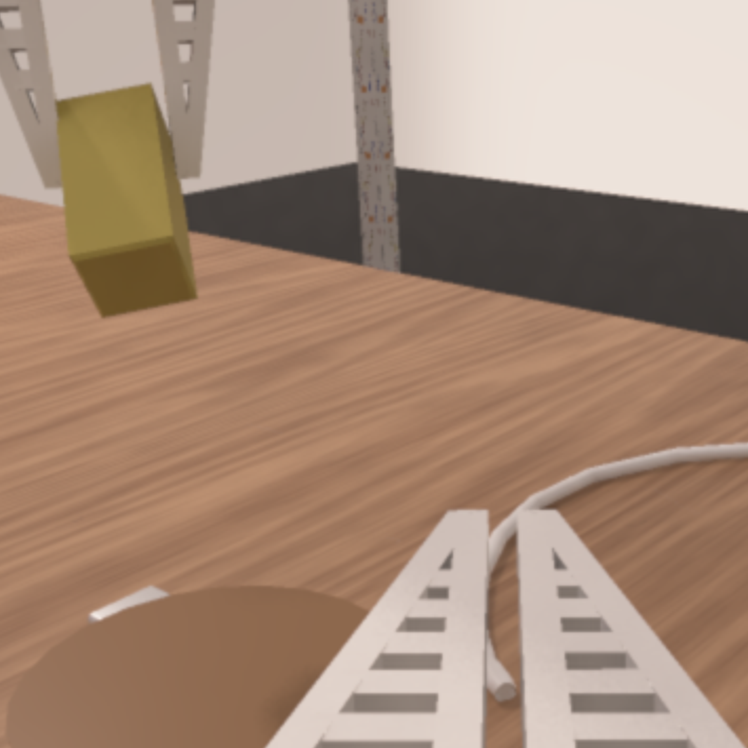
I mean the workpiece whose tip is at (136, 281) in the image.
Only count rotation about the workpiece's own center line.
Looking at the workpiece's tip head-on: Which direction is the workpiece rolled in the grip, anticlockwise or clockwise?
Anticlockwise
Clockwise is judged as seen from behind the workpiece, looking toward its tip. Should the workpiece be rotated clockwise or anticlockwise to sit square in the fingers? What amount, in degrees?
10° anticlockwise
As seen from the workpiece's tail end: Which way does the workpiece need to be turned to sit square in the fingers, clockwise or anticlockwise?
Anticlockwise
